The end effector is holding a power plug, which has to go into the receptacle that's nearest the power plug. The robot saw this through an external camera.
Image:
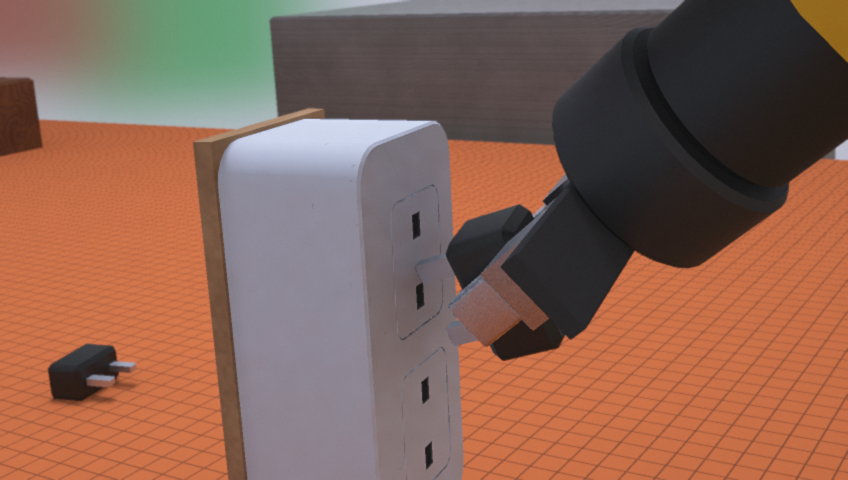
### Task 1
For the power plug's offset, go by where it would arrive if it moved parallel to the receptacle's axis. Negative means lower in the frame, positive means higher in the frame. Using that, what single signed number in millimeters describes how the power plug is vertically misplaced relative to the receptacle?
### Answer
-12.5 mm
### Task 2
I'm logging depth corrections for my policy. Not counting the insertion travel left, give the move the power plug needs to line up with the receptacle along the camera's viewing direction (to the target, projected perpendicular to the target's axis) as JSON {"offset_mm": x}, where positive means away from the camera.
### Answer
{"offset_mm": -5.0}
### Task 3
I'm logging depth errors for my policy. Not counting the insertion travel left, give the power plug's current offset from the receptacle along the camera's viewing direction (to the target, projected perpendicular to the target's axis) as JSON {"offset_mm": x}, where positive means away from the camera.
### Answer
{"offset_mm": 5.0}
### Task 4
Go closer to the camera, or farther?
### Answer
Closer.
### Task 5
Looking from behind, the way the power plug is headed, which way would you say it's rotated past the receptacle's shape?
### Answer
Counterclockwise.
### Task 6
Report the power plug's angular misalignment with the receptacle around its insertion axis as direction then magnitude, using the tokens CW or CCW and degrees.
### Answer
CCW 12
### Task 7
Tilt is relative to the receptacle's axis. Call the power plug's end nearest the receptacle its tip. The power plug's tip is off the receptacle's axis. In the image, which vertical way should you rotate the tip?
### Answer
Up
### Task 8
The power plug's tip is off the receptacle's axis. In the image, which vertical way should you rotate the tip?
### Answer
Up
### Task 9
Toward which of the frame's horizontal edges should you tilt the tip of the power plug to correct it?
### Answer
Toward the top edge
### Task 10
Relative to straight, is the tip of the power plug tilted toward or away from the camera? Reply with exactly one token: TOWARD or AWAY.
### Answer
AWAY
